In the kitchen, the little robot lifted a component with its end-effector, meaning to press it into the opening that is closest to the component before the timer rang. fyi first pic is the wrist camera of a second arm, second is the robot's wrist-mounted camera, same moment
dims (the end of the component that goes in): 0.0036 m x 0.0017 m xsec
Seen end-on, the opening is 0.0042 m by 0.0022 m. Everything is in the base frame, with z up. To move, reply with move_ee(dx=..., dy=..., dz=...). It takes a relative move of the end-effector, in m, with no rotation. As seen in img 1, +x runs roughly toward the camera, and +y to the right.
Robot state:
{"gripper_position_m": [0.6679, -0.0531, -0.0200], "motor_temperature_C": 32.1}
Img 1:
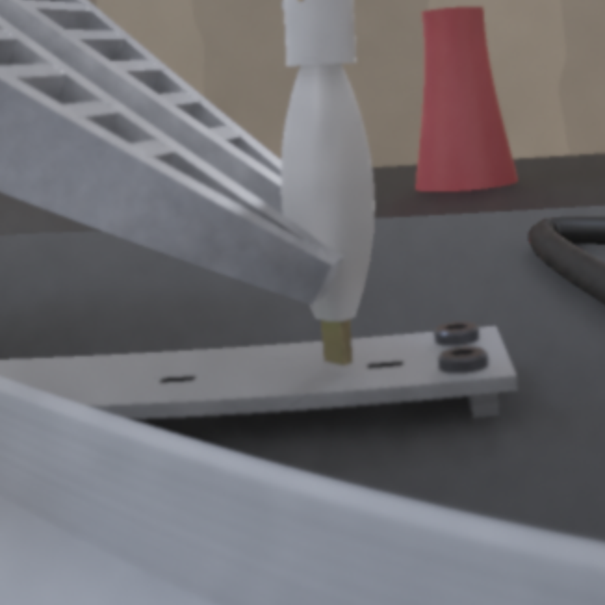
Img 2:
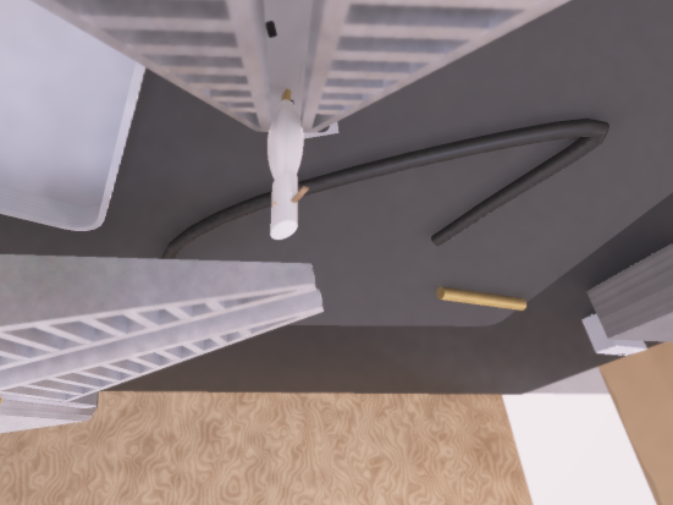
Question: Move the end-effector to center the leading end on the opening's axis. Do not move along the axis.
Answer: move_ee(dx=-0.0002, dy=0.0055, dz=0.0000)
